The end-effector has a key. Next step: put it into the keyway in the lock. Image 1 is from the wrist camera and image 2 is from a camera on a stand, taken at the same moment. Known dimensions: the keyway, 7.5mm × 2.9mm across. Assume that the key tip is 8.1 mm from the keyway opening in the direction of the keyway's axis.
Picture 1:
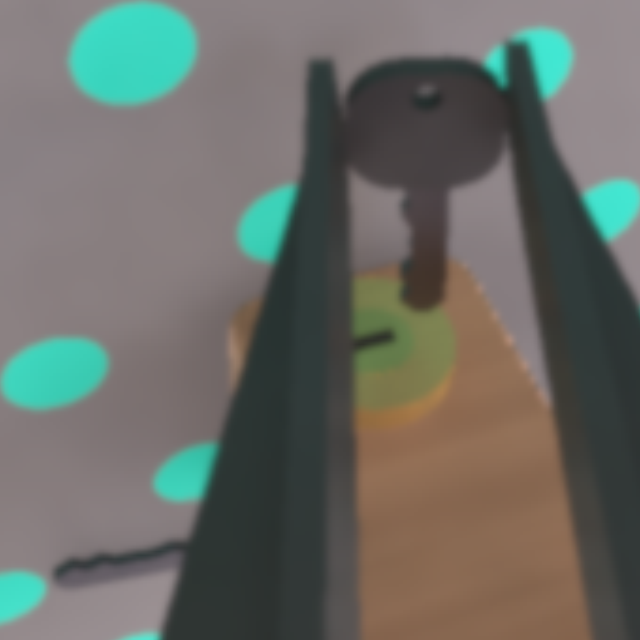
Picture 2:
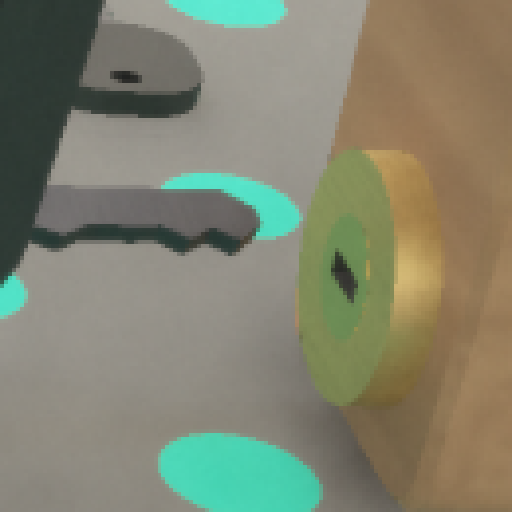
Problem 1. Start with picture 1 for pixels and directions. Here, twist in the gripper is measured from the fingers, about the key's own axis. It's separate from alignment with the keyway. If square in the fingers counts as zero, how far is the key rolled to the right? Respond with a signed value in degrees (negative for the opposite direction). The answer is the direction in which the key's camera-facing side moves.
0
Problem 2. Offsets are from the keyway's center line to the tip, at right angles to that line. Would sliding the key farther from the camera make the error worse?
Yes
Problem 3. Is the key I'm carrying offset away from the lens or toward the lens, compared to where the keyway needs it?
It's offset away from the lens.
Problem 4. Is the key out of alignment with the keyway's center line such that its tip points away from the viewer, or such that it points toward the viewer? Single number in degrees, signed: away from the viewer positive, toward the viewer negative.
4
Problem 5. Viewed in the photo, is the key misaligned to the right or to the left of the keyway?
Right
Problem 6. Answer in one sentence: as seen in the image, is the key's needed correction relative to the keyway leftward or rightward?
Its needed correction is leftward.
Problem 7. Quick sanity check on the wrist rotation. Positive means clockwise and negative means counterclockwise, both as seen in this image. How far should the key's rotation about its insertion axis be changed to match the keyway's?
-19°
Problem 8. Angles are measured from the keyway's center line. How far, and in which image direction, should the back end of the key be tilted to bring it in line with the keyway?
4° to the right
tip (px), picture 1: x=421, y=306
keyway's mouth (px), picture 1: x=372, y=340
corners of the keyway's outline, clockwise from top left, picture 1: x=346, y=339, x=391, y=327, x=397, y=341, x=353, y=353
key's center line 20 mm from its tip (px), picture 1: x=423, y=220
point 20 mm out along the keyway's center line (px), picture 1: x=381, y=253
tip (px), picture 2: x=254, y=224
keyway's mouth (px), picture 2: x=344, y=277
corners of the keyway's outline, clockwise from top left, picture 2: x=336, y=247, x=359, y=282, x=352, y=307, x=330, y=271
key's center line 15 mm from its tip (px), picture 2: x=120, y=220
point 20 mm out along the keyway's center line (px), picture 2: x=156, y=269
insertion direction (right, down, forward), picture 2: [1.00, 0.04, 0.09]
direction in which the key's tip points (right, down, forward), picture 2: [0.98, 0.01, 0.19]
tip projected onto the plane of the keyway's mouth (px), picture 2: x=329, y=227
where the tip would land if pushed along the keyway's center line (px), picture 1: x=417, y=340
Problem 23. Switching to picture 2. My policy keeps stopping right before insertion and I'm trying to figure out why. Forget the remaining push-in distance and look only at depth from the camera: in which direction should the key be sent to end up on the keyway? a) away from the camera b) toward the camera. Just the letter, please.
b
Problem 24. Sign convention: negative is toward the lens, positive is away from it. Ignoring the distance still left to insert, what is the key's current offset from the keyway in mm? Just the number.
5.0
